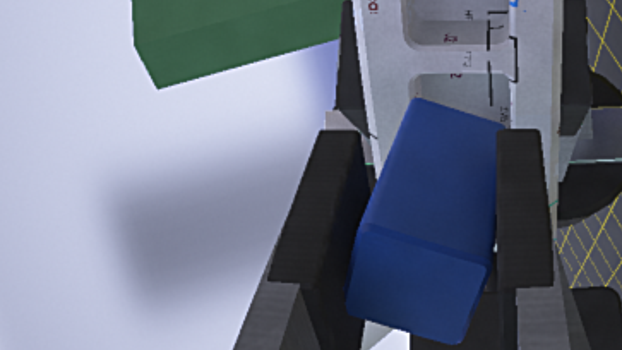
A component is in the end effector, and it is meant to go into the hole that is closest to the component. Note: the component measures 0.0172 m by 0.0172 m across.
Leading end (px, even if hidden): [447, 149]
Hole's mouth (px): [463, 117]
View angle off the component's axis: 32 degrees
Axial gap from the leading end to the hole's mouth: 17.3 mm
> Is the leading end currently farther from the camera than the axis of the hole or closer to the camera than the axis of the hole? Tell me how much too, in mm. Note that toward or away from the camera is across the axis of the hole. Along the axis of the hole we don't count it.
Closer, 4.4 mm
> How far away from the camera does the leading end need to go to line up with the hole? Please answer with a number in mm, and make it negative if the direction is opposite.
4.4
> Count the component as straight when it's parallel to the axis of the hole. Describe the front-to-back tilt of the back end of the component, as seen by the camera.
Leaning toward the camera
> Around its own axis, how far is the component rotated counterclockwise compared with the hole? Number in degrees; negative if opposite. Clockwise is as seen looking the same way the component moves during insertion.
-18
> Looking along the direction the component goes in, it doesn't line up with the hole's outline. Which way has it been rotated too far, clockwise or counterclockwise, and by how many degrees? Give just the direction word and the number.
clockwise 18
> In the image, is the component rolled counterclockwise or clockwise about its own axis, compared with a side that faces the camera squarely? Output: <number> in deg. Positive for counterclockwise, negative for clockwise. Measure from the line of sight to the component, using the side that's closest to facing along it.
-3
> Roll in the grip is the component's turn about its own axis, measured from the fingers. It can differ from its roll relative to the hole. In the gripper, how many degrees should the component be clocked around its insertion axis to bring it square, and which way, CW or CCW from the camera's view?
19° CCW
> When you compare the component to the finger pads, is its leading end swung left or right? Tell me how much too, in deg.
Right, 4 degrees
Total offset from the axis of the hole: 5.1 mm
